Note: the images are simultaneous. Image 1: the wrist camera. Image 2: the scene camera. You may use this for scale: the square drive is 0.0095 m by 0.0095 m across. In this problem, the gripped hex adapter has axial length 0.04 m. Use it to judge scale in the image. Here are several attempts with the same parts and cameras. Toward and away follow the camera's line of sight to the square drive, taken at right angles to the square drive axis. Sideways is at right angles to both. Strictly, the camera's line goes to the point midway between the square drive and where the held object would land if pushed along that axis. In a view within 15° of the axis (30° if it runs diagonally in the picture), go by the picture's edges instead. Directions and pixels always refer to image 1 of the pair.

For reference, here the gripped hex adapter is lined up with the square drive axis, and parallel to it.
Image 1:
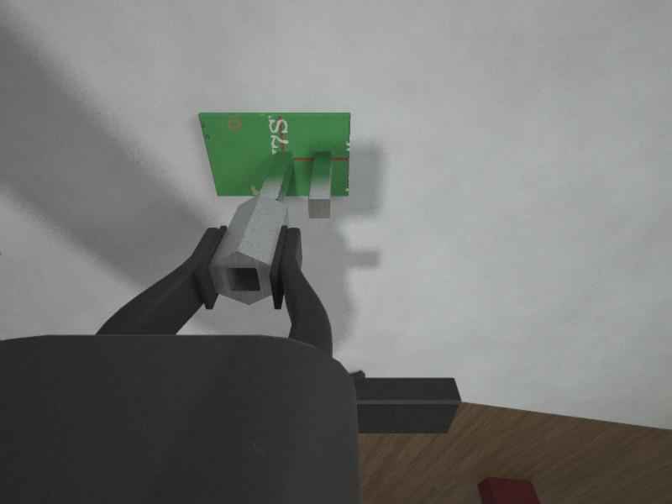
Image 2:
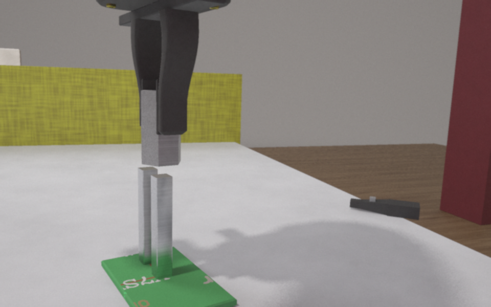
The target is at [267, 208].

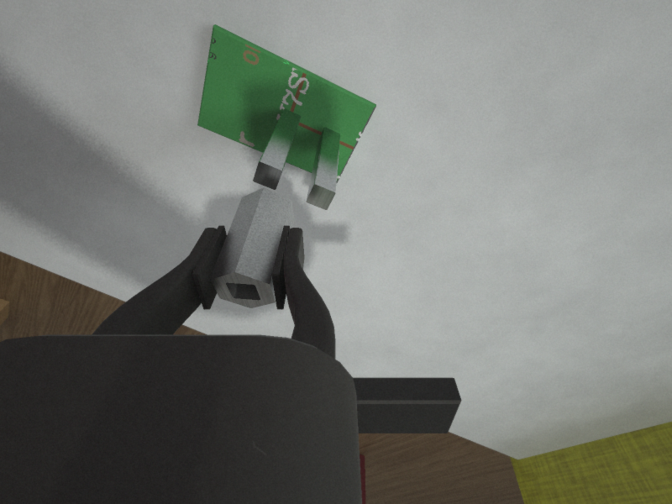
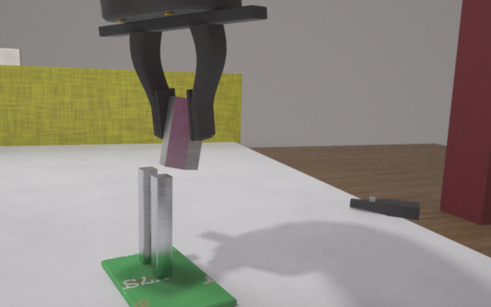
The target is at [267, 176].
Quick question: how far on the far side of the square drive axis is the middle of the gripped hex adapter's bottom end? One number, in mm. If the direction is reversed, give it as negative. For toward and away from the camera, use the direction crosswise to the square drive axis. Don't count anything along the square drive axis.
12
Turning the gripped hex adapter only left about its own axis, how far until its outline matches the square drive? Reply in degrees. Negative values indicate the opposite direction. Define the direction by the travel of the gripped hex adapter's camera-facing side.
-24
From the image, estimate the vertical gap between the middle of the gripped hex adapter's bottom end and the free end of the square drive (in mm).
3 mm

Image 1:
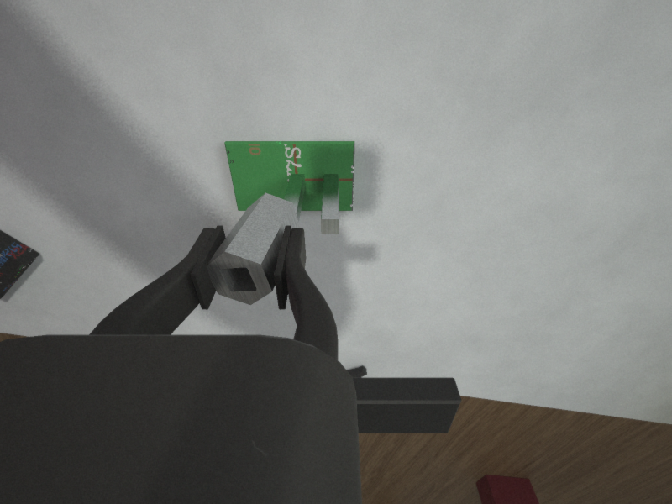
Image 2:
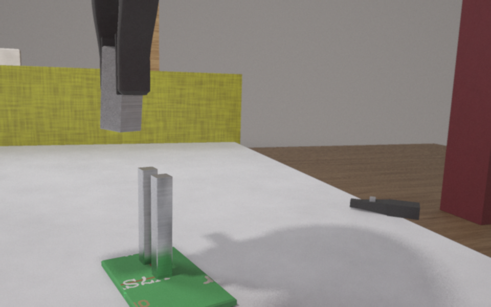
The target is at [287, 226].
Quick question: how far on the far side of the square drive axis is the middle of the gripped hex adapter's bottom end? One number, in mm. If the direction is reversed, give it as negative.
-21
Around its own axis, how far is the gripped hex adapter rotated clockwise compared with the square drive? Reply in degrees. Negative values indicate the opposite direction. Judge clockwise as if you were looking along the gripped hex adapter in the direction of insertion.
-11
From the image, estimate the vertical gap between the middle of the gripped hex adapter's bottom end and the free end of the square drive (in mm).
28 mm

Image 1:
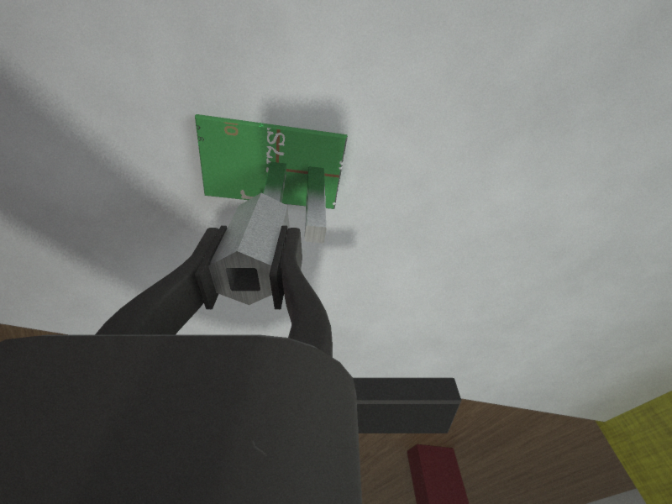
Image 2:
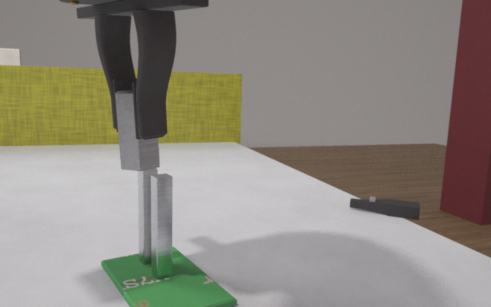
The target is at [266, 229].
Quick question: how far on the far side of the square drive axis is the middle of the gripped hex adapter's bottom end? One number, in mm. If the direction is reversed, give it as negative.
-12
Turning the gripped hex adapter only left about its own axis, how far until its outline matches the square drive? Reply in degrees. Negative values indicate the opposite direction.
-9
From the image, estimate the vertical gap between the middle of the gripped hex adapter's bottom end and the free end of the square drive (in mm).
7 mm

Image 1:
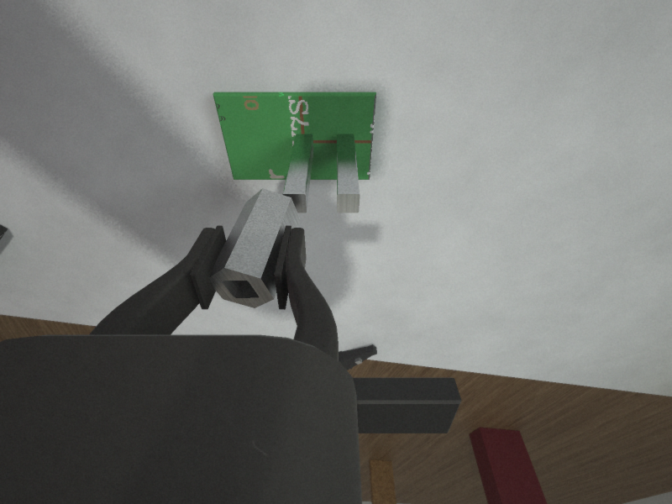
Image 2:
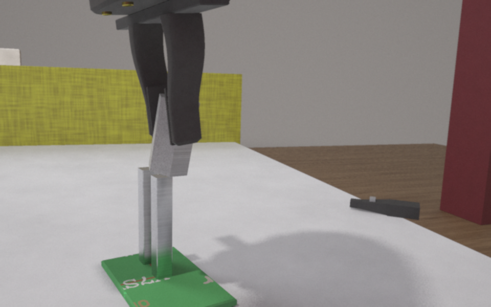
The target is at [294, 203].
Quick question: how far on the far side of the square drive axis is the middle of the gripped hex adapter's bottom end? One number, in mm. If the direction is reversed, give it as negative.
2
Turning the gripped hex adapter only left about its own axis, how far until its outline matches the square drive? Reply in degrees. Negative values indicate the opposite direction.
-13
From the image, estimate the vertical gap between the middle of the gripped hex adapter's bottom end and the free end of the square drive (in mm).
5 mm
